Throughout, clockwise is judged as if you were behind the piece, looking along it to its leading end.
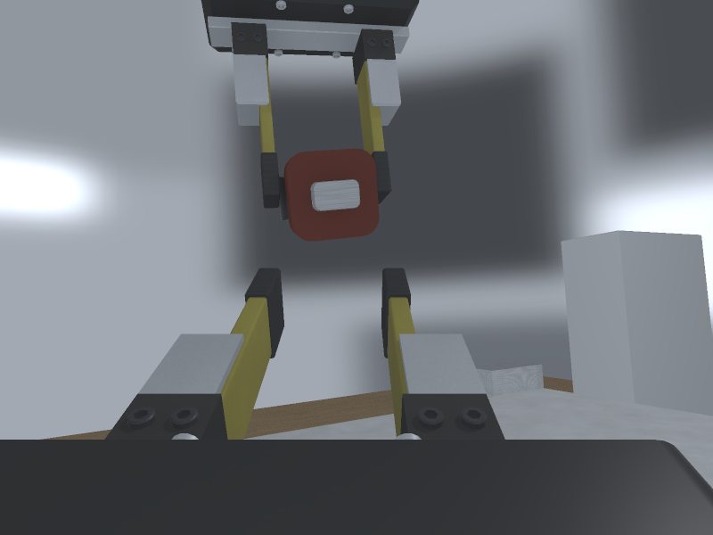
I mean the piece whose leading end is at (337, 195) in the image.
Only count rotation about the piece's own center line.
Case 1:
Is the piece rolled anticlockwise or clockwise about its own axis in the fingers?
clockwise

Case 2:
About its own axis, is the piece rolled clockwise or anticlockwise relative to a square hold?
clockwise
